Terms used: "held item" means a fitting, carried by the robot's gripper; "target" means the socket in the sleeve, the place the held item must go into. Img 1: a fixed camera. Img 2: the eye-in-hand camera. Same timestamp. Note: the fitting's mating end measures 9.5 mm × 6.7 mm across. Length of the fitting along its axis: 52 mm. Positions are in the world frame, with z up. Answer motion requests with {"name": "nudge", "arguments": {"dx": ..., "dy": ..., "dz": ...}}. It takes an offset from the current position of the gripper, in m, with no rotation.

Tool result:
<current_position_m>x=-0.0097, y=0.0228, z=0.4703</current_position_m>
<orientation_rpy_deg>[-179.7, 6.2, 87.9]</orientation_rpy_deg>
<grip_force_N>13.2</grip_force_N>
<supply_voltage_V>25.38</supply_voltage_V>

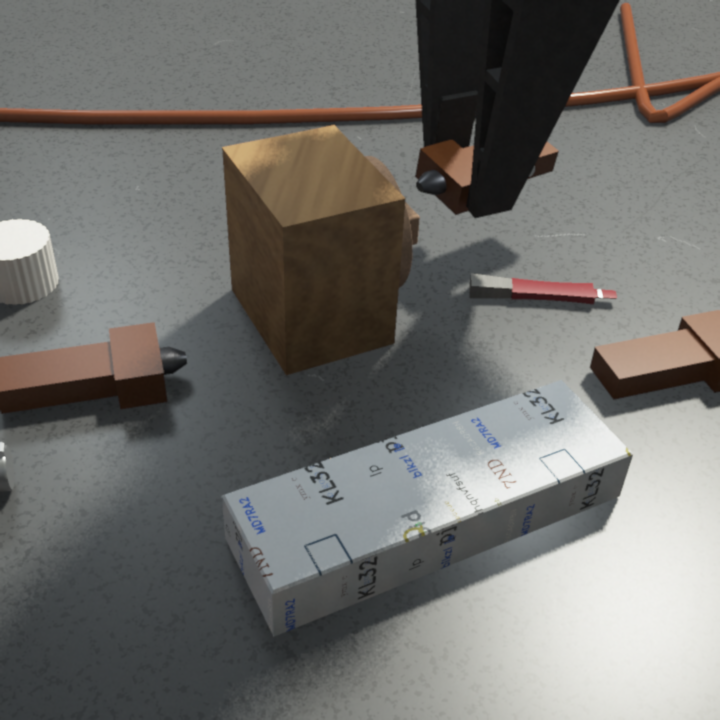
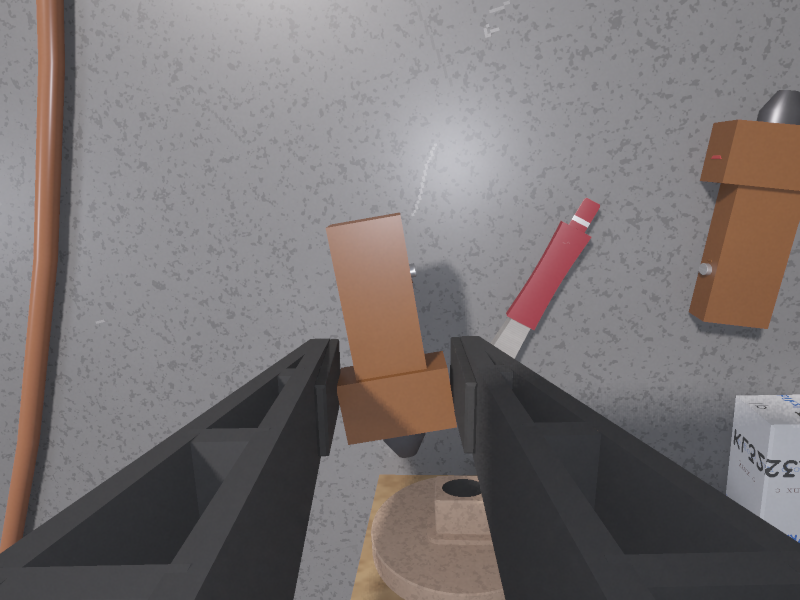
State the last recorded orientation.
[-179.7, 6.2, 87.9]
